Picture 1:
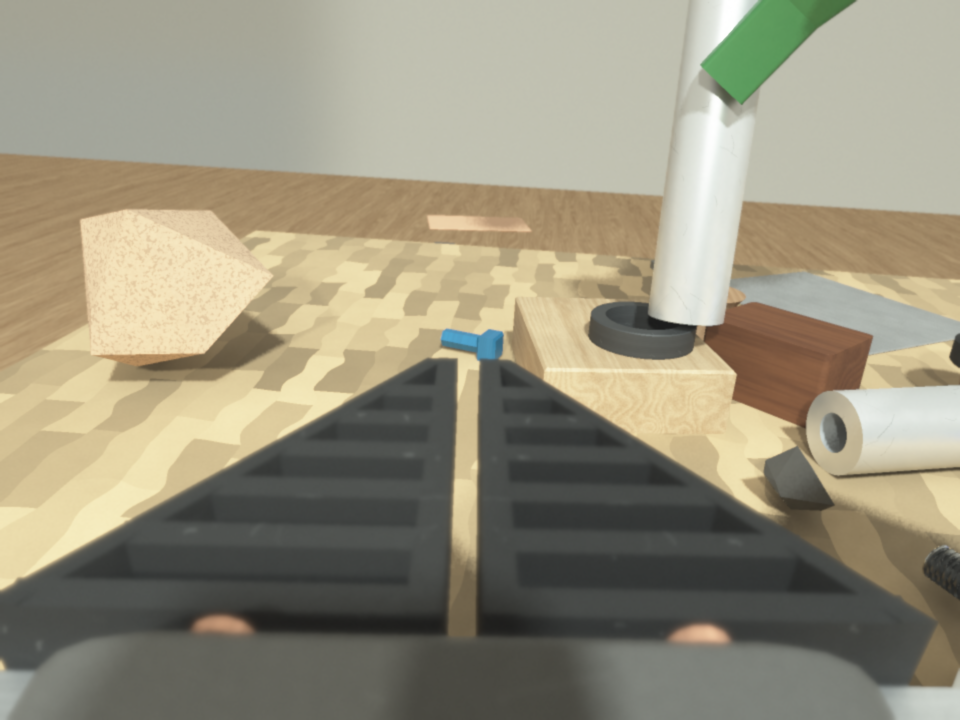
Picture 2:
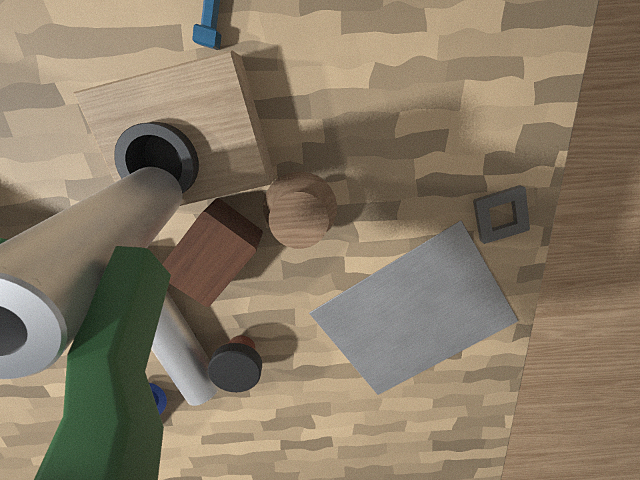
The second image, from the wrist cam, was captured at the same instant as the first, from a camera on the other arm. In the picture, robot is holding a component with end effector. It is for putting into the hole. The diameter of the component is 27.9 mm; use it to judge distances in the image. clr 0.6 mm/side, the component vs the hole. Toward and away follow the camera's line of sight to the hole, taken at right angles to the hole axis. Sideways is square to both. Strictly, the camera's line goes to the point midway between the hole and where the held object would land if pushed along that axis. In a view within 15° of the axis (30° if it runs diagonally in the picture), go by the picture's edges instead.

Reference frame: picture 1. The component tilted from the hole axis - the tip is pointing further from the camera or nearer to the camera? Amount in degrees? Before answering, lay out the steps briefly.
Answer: If it were straight, the component would be seen about 73° from end-on
It's seen about 80° from end-on
Its back end leans 80 - 73 = 7° further from the camera, so its tip points nearer to the camera
Answer: 7 degrees nearer

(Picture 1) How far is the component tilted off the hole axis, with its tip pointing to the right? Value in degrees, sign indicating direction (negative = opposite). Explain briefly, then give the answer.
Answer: Tip at (685, 317)
50 mm back along its center line: (704, 181)
If it were straight, that would be at (707, 183)
The difference has a component of 2.1 px to the left
At about 2.9 px/mm, that's 2.1 / 2.9 = 0.7 mm
Its back end leans asin(0.7 / 50) = 1° that way, so its tip points to the right
Answer: 1
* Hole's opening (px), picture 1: (643, 317)
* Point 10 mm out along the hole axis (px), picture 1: (647, 292)
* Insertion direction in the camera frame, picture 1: [-0.05, 0.93, 0.38]
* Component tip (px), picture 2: (154, 193)
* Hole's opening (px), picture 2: (153, 163)
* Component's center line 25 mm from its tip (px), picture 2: (139, 206)
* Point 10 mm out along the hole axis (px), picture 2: (145, 166)
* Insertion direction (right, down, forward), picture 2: [-0.02, -0.37, 0.93]
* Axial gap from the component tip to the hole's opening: 2.0 mm
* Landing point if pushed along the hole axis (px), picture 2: (156, 192)
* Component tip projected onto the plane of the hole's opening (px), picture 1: (684, 322)
